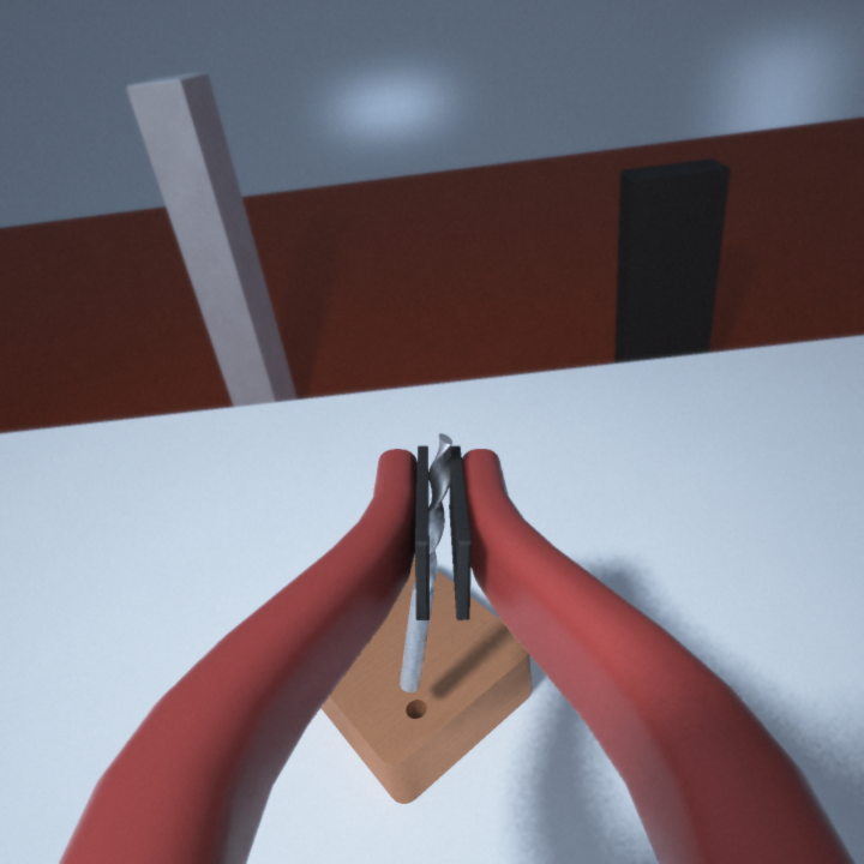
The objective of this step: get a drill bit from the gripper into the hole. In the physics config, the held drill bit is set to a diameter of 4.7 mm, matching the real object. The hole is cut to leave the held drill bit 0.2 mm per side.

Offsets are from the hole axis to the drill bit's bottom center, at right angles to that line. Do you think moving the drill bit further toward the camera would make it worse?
Yes

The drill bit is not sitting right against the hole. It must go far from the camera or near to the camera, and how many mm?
Far from the camera, by 1.7 mm.

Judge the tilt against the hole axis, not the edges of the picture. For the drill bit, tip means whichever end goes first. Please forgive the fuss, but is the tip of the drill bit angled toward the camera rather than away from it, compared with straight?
Yes

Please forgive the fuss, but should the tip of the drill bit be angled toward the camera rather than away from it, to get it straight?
No

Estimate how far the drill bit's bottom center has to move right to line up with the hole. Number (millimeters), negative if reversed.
0.3

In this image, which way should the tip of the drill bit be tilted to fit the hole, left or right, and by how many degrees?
Right, 15 degrees

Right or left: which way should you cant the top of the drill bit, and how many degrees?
Left, 15 degrees

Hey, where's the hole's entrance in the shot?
(416, 709)

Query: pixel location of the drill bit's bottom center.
(409, 685)

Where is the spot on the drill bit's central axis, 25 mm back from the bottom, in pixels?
(422, 599)

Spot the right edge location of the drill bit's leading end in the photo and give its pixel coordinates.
(417, 685)

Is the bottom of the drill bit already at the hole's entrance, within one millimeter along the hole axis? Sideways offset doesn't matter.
No

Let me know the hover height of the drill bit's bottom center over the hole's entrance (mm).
11.4

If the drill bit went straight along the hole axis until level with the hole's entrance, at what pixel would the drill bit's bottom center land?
(416, 715)
